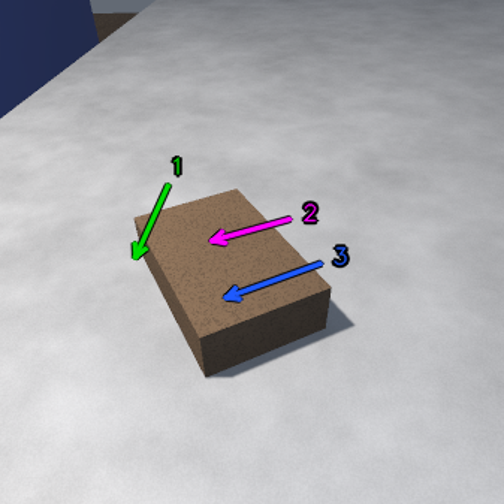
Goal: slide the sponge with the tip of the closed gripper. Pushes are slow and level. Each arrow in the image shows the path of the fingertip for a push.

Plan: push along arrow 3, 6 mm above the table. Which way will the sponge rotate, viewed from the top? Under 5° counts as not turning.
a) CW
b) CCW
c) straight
a
